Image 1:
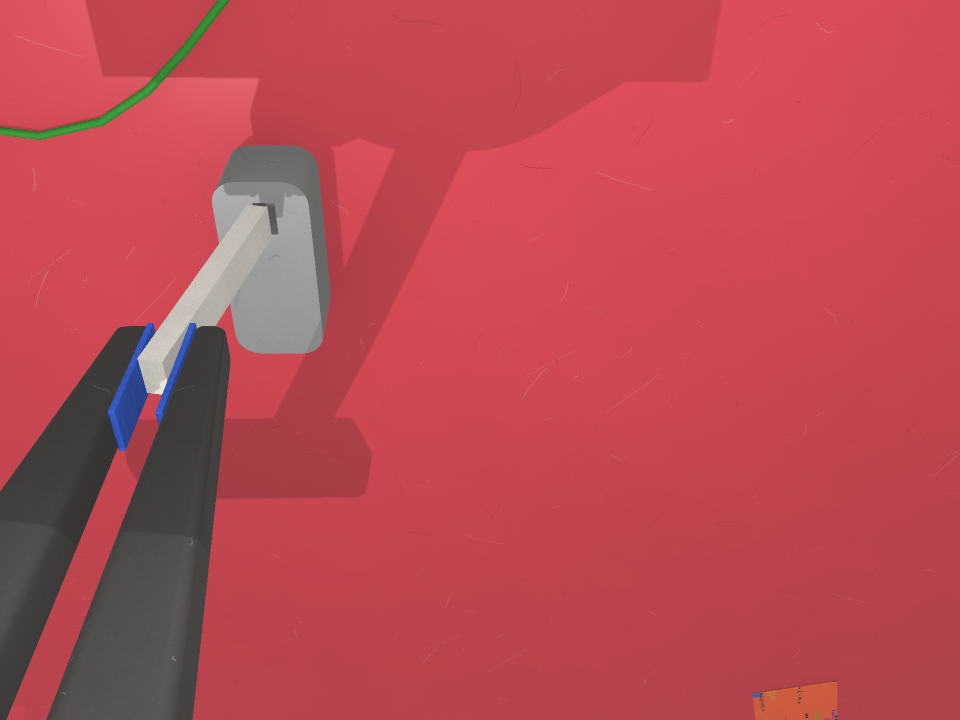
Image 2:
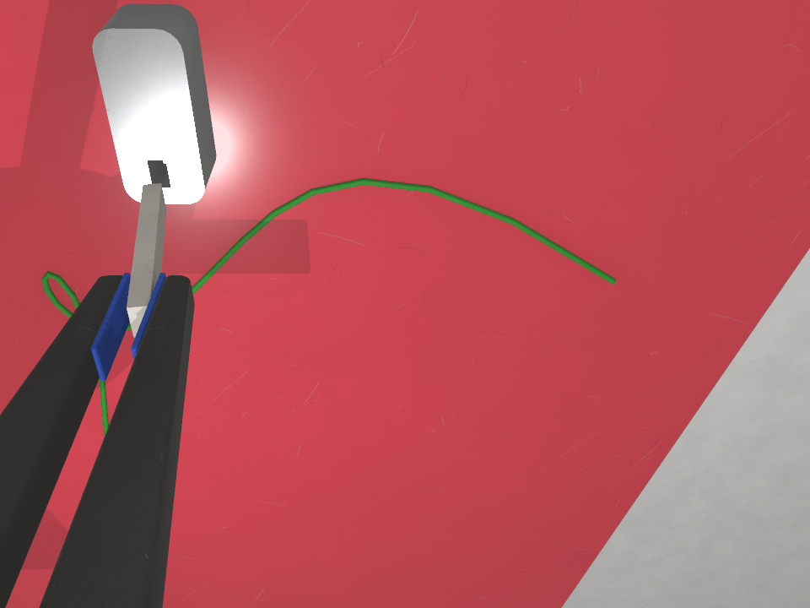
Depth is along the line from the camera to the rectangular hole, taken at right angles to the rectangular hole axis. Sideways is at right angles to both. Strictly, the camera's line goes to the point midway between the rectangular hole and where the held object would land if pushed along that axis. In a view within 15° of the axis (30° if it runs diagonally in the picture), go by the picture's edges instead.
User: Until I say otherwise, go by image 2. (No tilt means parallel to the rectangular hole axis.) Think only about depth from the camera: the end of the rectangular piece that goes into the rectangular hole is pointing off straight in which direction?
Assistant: Away from the camera
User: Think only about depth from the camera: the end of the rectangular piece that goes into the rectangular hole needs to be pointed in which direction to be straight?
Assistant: Toward the camera
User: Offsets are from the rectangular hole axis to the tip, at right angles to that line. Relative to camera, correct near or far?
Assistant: Near
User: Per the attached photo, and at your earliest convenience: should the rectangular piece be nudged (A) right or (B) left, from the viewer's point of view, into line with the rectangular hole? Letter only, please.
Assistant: B
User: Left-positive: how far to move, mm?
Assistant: 1.7 mm
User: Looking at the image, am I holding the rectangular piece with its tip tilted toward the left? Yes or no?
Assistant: Yes
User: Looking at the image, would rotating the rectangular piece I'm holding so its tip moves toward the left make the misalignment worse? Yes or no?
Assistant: Yes
